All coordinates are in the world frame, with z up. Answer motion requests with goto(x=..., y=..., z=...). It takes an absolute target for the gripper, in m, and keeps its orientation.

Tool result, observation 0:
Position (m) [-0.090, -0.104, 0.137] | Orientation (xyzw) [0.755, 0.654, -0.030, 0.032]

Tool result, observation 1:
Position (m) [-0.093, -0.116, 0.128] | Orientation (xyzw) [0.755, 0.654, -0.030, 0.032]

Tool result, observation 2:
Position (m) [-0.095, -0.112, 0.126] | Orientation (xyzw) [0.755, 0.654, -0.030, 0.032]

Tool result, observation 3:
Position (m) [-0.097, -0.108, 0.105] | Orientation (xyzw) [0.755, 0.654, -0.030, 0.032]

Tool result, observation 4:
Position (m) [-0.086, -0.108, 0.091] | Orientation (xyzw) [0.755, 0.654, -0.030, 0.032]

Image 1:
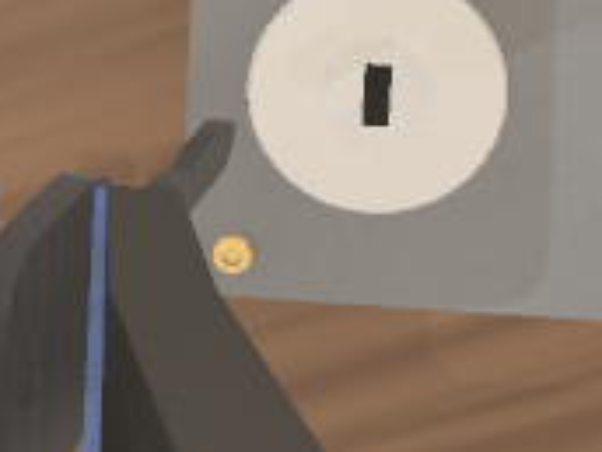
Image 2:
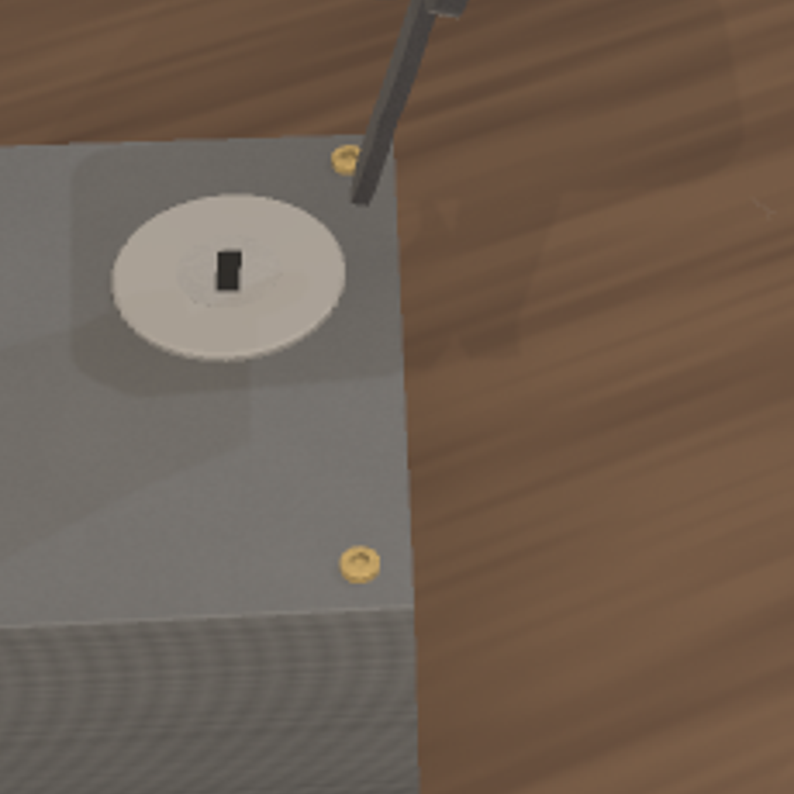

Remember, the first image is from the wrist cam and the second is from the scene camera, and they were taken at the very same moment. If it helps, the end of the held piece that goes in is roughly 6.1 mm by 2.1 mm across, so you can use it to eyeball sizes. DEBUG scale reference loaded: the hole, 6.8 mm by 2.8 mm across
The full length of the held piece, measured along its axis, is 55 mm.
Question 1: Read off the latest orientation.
[0.755, 0.654, -0.030, 0.032]
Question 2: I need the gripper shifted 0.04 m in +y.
goto(x=-0.086, y=-0.068, z=0.091)
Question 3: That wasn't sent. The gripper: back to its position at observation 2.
goto(x=-0.095, y=-0.112, z=0.126)
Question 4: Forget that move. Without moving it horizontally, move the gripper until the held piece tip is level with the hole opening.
goto(x=-0.086, y=-0.108, z=0.081)
